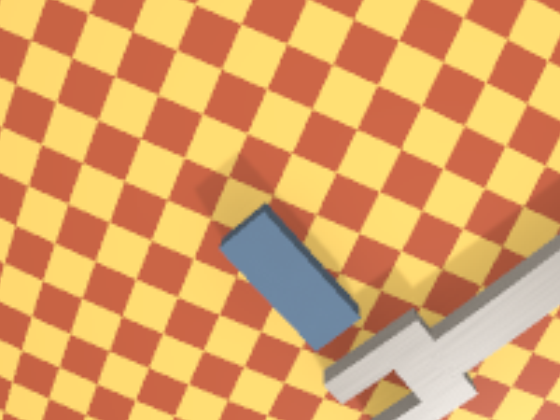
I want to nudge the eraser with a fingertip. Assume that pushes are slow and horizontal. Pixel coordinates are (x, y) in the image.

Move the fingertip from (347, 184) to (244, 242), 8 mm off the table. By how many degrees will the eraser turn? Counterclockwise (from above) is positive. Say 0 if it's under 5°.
32
